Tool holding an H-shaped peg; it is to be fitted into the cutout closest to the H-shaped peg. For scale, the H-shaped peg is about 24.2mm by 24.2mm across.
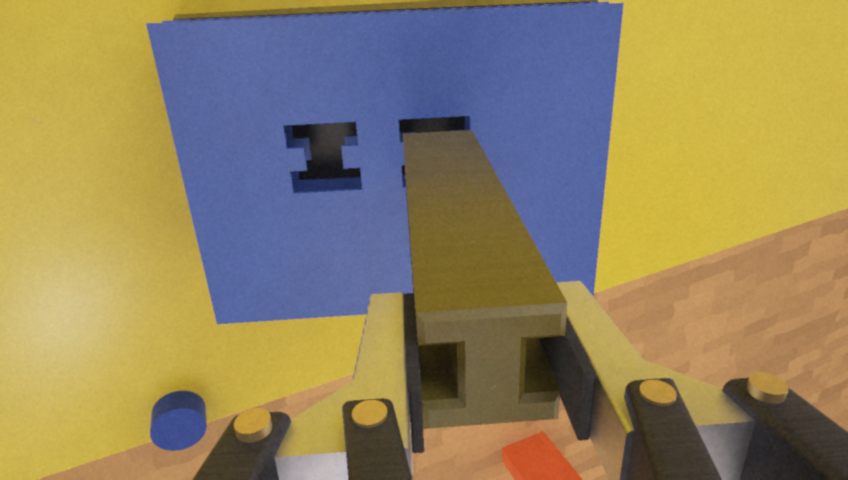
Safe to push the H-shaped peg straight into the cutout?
Yes. It's lined up and straight, so slide it straight in.
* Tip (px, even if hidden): [438, 164]
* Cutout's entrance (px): [435, 152]
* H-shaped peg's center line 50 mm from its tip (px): [452, 218]
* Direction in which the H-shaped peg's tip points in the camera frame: [-0.06, -0.41, 0.91]
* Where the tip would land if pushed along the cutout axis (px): [435, 152]
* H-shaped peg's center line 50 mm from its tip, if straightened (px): [452, 218]
